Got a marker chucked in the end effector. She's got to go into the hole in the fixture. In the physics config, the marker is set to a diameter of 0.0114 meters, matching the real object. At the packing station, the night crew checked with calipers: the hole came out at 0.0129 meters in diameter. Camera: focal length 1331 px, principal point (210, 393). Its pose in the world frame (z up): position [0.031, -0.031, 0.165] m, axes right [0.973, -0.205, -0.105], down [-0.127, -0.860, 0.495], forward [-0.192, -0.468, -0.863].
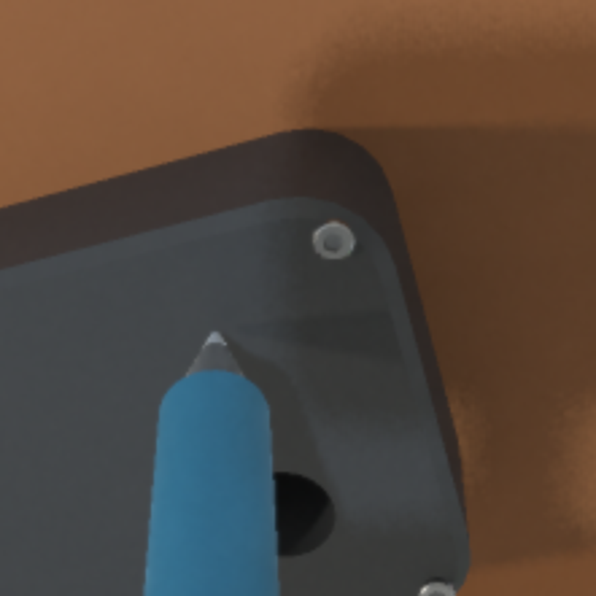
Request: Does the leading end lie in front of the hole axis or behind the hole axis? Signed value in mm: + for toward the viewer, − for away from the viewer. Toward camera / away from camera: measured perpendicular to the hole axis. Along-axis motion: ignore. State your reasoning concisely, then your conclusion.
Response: Leading end at (215, 336), hole at (283, 515)
Gap along the axis ≈ 1.9 mm
Pushed straight in, it lands at (217, 328)
Its miss has a component of 174.1 px toward the viewer
Scale that way ≈ 7.11 px/mm
Offset = 174.1 / 7.11 = 24.5 mm
Final answer: 24.5

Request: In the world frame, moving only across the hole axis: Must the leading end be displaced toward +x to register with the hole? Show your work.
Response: Move to the right ≈ 11.2 mm, along [0.95, -0.32, 0.00]
Move away from the viewer ≈ 24.5 mm, along [-0.32, -0.95, 0.00]
x: 11.2 × 0.95 + 24.5 × -0.32 = 2.8 mm
Final answer: yes

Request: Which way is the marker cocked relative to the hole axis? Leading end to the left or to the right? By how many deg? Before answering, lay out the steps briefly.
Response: Leading end at (215, 336)
30 mm back along its center line: (213, 485)
If it were straight, that would be at (183, 481)
The difference has a component of 30.3 px to the right
At about 10.53 px/mm, that's 30.3 / 10.53 = 2.9 mm
Its rear end leans asin(2.9 / 30) = 6° that way, so its leading end points to the left
Final answer: left, 6°

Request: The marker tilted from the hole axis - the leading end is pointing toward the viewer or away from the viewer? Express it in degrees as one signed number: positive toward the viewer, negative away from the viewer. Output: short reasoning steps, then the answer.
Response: Leading end at (215, 336)
30 mm back along its center line: (213, 485)
If it were straight, that would be at (183, 481)
The difference has a component of 0.9 px away from the viewer
At about 8.74 px/mm, that's 0.9 / 8.74 = 0.1 mm
Its rear end leans asin(0.1 / 30) = 0° that way
Final answer: 0

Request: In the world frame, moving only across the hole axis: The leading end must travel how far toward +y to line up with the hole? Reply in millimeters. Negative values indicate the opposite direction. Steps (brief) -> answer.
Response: Move to the right ≈ 11.2 mm, along [0.95, -0.32, 0.00]
Move away from the viewer ≈ 24.5 mm, along [-0.32, -0.95, 0.00]
y: 11.2 × -0.32 + 24.5 × -0.95 = -26.9 mm
Final answer: -26.9

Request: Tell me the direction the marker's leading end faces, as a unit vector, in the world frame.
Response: [-0.09, 0.03, -1.00]

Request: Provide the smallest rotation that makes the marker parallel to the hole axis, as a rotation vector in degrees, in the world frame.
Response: [-2, -5, 0]
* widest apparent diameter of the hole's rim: 103 px
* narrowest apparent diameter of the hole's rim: 84 px
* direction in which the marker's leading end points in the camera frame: [0.01, -0.51, 0.86]
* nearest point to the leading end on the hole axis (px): (282, 524)
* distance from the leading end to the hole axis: 26.9 mm
